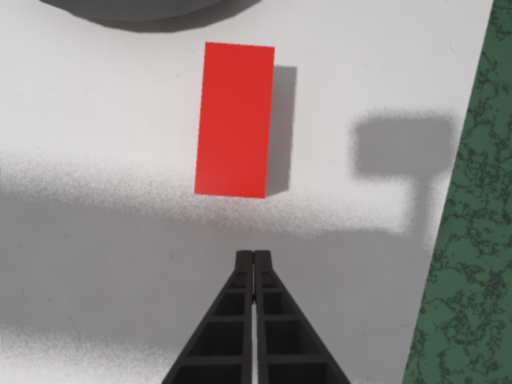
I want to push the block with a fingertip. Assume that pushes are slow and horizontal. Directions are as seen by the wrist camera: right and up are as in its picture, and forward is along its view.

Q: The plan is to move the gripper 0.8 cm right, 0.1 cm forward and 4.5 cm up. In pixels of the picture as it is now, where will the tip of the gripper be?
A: (266, 180)

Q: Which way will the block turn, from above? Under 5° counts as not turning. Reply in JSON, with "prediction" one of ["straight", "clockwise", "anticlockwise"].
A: {"prediction": "anticlockwise"}
